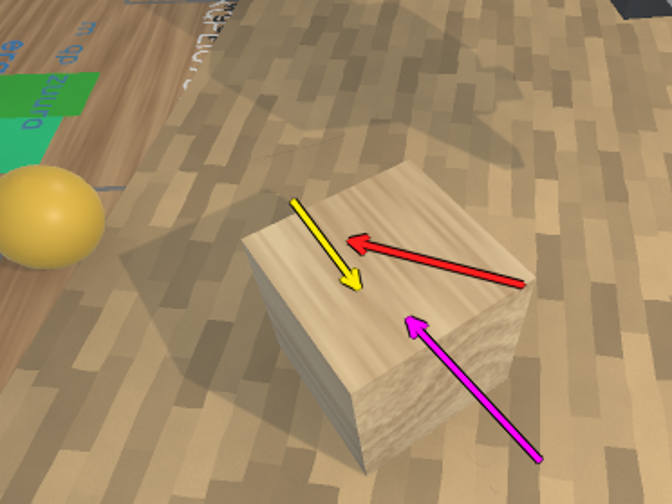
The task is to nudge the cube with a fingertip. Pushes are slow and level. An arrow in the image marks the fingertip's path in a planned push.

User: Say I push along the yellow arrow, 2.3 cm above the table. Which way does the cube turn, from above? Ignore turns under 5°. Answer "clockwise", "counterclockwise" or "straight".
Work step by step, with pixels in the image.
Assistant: The push goes from [293, 201] to [357, 286].
In the image, it goes mostly down.
The center of mass is at [388, 316]. Projected to the push's height, it's at [389, 328].
The push's line passes through the center of mass.
Pushing down, through the center of mass, slides it with almost no turn.
Answer: straight
